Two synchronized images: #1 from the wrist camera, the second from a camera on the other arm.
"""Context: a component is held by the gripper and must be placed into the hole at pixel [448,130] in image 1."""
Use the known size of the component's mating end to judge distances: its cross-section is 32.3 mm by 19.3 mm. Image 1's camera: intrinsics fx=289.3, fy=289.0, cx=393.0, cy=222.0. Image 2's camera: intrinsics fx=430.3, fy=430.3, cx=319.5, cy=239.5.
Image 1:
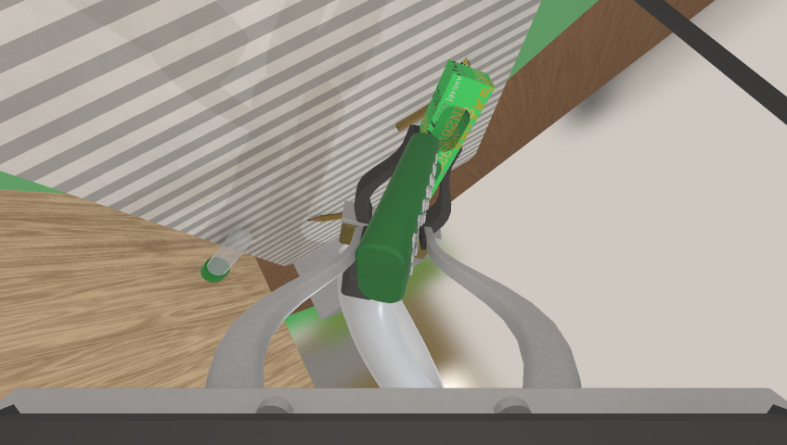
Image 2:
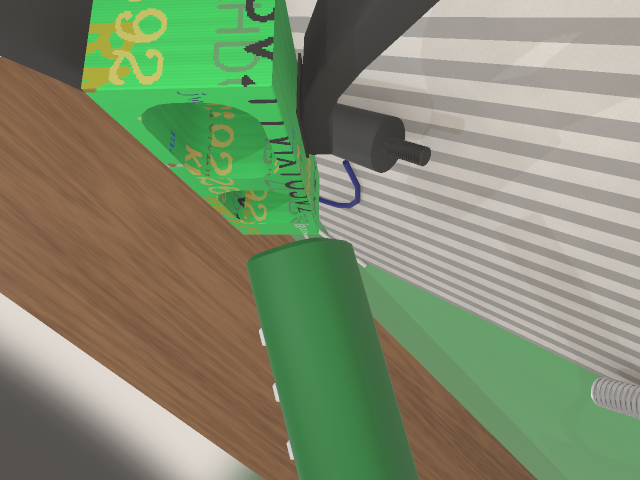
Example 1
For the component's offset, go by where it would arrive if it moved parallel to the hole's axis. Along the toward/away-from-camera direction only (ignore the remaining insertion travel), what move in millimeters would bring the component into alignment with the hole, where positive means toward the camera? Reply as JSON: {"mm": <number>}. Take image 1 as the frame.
{"mm": 5.5}
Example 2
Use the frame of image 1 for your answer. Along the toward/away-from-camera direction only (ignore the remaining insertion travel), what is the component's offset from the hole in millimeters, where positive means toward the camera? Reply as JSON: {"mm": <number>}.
{"mm": -5.5}
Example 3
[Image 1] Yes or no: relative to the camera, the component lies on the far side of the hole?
Yes
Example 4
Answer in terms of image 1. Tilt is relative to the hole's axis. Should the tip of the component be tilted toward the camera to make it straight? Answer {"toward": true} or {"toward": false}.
{"toward": true}
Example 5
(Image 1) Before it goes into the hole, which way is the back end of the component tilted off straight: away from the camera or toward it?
The back end is tilted 12° toward the camera.
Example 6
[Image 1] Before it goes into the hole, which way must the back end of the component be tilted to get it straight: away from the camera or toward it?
The back end must be tilted 12° away from the camera.
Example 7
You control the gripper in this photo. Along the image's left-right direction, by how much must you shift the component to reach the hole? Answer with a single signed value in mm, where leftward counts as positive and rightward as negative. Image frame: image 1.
-19.1 mm
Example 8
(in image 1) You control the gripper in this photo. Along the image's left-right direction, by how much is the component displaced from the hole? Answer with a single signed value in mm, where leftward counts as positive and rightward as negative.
+19.1 mm
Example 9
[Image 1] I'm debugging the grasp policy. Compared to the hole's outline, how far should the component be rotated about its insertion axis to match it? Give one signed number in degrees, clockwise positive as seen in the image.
18°
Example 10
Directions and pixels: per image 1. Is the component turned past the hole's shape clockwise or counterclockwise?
counterclockwise
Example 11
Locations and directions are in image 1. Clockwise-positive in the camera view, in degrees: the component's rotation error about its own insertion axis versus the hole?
-18°
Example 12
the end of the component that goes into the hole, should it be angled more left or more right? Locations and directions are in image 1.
left
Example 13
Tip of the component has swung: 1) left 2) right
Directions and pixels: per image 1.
2
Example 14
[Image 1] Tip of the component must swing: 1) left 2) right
1
